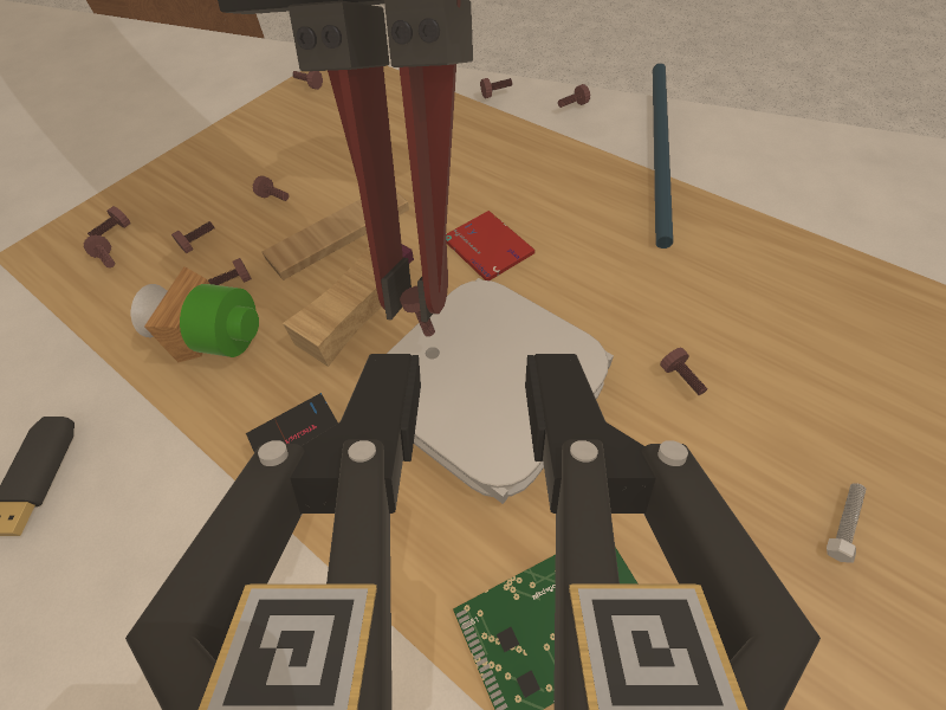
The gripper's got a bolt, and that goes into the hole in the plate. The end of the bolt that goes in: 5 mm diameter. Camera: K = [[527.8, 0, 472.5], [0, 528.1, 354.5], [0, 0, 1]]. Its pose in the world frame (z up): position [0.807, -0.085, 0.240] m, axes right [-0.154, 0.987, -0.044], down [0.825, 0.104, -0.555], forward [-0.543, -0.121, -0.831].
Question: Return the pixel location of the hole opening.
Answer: [432, 353]

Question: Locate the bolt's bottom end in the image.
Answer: [429, 332]

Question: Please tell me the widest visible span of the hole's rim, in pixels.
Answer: 14 px

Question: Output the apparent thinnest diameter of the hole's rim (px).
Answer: 12 px

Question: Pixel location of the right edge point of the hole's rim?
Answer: [439, 351]

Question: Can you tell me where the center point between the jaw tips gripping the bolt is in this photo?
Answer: [416, 308]

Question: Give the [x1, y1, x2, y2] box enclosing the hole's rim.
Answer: [425, 347, 439, 359]

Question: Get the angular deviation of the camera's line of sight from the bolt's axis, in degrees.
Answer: 52°

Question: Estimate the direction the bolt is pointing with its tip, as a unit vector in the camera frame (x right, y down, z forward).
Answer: [0.24, 0.70, 0.67]

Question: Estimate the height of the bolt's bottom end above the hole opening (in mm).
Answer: 12.5 mm

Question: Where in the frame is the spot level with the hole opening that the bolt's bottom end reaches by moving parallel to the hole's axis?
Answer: [432, 349]

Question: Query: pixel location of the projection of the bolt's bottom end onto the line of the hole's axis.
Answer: [429, 336]

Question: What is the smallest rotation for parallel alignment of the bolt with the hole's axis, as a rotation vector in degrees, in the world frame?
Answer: [-14, 10, 0]

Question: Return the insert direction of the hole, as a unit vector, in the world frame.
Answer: [0.00, 0.00, -1.00]

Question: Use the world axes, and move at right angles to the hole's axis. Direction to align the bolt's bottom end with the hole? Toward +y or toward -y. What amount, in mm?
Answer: +y, 0.1 mm

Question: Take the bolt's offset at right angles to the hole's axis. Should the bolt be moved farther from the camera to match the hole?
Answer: No

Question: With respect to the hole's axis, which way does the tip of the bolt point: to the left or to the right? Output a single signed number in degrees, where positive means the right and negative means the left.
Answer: +9

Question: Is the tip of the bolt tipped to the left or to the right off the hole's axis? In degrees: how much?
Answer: Right, 9°

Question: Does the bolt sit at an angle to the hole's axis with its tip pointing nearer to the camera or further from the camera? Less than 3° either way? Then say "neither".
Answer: Nearer

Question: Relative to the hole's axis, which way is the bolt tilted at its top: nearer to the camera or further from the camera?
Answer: Further

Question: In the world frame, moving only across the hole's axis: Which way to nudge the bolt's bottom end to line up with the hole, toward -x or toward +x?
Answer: +x
